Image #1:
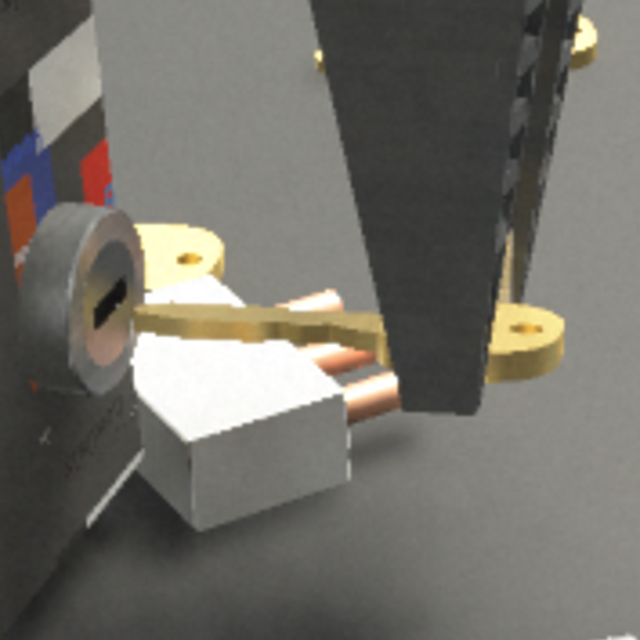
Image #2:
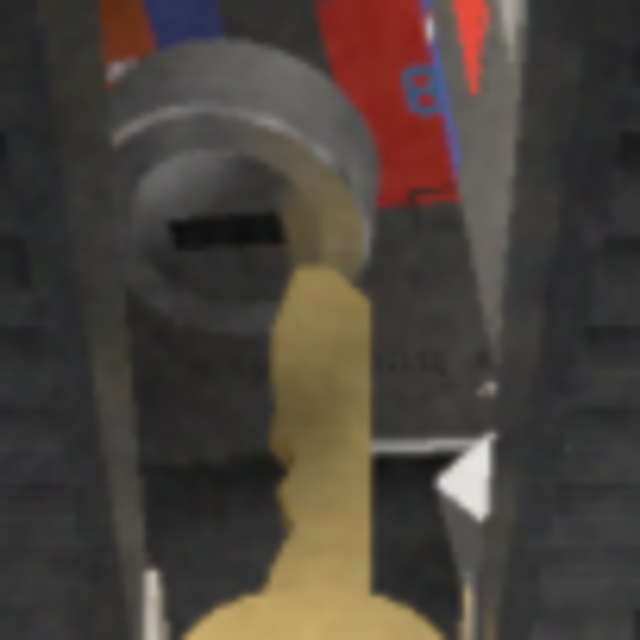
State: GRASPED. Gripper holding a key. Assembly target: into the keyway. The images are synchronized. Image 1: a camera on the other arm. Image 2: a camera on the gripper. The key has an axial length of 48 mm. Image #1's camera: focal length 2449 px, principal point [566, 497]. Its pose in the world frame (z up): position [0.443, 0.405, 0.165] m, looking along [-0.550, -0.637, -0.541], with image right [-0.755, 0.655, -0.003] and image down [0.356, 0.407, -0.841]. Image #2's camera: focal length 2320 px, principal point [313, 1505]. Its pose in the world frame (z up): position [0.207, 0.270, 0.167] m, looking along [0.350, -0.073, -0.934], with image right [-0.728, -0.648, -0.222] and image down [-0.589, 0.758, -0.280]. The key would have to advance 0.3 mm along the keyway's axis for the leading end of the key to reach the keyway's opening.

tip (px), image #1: [136, 318]
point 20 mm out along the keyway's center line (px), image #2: [187, 463]
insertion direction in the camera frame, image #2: [0.13, -0.96, 0.26]
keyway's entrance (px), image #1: [109, 302]

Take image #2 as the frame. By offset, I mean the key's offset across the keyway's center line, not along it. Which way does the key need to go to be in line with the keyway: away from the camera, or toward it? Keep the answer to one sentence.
It needs to go toward the camera.

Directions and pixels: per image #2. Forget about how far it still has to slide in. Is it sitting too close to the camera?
No
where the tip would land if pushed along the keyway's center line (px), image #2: [314, 276]
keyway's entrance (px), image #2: [226, 230]

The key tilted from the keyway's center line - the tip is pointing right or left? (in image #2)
left

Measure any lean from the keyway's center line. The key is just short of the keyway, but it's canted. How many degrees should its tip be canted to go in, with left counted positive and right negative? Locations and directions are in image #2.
-7°

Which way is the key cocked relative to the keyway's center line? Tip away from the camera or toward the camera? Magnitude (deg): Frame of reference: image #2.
away, 2°

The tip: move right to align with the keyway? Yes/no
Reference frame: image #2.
no

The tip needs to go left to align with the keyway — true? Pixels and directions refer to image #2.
yes

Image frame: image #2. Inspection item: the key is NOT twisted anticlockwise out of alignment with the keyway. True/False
True
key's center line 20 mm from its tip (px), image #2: [313, 507]
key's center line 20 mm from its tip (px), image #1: [310, 329]
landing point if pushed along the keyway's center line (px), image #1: [133, 318]
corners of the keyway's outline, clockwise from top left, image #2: [164, 219], [279, 210], [288, 242], [176, 250]
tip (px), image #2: [313, 280]
